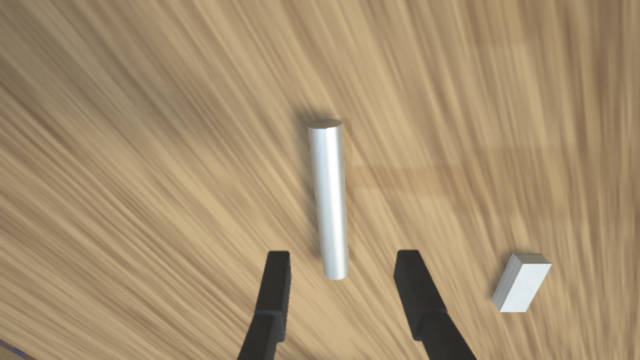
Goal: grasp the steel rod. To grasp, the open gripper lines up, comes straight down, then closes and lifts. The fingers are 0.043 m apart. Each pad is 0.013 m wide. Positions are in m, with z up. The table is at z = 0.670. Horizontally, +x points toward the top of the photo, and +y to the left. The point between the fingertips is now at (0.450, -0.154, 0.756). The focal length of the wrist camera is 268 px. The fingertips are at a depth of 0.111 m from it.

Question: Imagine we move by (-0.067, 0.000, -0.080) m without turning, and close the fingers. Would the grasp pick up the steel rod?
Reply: Yes.
